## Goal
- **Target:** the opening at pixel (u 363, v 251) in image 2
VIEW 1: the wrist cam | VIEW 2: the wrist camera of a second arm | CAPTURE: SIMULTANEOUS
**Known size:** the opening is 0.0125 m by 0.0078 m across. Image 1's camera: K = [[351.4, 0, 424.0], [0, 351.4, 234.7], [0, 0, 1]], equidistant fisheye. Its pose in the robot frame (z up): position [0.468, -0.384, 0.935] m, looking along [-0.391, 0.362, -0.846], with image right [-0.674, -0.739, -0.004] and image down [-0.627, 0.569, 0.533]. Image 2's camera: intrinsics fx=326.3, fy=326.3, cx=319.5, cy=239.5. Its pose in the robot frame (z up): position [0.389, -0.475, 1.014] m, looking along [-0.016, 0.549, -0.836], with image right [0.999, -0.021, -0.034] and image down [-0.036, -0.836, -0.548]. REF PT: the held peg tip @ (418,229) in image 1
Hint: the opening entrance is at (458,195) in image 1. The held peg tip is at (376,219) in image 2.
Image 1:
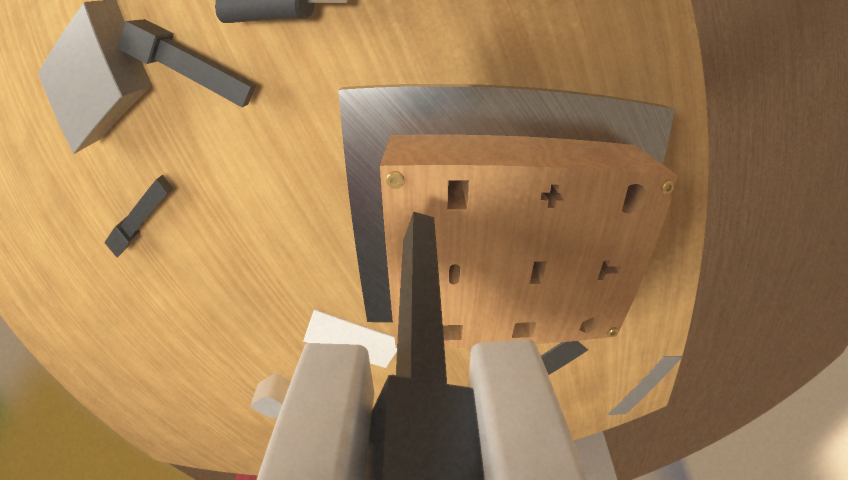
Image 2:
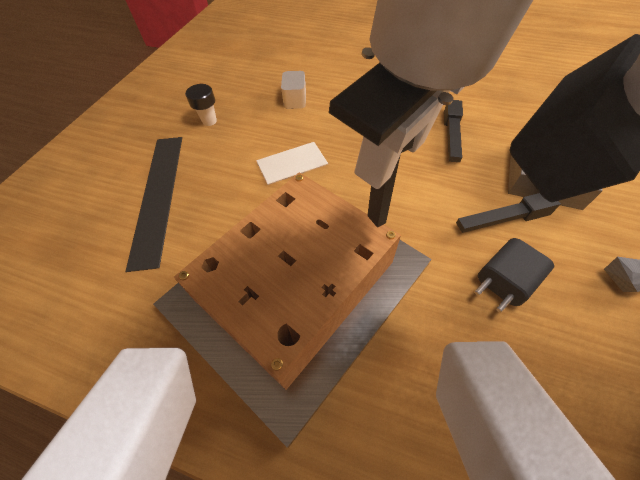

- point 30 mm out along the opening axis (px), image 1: (465,237)
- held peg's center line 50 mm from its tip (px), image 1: (419,345)
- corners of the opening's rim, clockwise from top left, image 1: (448,180), (468,180), (467,209), (447,209)
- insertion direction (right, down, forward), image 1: [0.00, -0.53, 0.85]
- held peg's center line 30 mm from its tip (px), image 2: (381,190)
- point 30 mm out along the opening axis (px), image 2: (367,227)
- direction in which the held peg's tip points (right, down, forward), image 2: [0.05, 0.53, 0.84]
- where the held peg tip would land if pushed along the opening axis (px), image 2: (373,237)
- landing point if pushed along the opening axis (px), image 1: (419,200)
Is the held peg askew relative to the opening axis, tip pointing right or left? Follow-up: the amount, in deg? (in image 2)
right, 1°
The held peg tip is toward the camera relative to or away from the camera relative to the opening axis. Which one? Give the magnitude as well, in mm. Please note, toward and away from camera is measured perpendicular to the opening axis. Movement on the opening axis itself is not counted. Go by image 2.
away, 14.2 mm
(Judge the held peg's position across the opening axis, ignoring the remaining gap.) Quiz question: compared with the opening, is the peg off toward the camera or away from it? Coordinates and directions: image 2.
Away from it
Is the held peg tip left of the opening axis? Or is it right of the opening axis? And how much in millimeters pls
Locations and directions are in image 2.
right, 5.3 mm
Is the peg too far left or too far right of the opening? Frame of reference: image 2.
right
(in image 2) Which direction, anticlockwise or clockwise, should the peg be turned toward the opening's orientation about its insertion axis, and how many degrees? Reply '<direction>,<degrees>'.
anticlockwise,19
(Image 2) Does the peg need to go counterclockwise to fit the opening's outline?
Yes
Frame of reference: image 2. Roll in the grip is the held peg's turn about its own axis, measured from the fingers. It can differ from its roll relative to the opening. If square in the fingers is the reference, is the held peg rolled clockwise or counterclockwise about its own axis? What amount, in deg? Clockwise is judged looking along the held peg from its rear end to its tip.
clockwise, 19°
